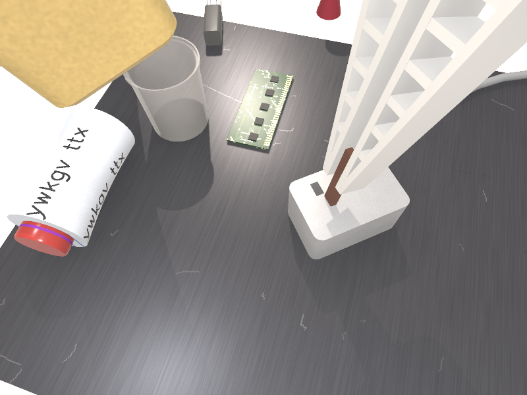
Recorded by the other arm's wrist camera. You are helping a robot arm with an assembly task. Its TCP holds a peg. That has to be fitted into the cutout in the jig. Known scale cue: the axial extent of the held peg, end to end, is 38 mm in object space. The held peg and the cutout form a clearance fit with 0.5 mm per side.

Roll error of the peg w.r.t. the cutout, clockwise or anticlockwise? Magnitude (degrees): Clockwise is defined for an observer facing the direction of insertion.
anticlockwise, 0.6°
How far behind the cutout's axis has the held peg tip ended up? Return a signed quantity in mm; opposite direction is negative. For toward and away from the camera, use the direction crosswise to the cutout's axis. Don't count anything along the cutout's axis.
-6
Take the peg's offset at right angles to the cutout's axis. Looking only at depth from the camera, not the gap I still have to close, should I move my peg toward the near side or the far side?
Toward the far side.
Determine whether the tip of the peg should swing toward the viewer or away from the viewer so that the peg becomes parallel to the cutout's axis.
away
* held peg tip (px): [330, 200]
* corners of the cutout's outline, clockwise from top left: [309, 184], [317, 181], [324, 193], [316, 196]
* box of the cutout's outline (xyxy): [309, 181, 324, 196]
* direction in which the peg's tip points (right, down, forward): [-0.12, 0.56, 0.82]
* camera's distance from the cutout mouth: 20.5 cm
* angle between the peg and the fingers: 6.5°
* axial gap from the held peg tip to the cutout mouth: 1 mm
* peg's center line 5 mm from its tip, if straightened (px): [331, 195]
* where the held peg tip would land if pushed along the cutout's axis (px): [330, 200]
